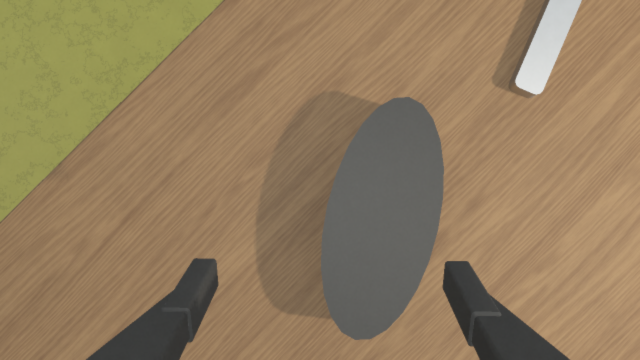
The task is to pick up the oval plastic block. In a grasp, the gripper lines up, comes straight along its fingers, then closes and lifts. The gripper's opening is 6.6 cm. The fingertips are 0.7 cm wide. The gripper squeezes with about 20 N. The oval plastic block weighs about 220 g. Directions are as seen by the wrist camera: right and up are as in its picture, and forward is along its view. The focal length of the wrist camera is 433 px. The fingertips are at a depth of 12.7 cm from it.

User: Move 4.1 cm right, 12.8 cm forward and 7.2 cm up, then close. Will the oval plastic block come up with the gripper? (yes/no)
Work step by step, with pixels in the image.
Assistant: Open fingertips: [338, 105] and [451, 105]
Their height above the table: 2.7 cm
Way in: clear.
The fingers overlap it by 1.0 cm from their tips.
They meet a corner or a slope.
That's too steep for friction to hold.
Answer: no

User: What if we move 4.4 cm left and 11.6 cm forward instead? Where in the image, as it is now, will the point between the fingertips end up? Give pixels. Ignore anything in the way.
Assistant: [247, 228]

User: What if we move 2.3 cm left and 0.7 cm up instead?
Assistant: [251, 249]

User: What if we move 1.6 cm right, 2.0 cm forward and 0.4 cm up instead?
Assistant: [376, 249]
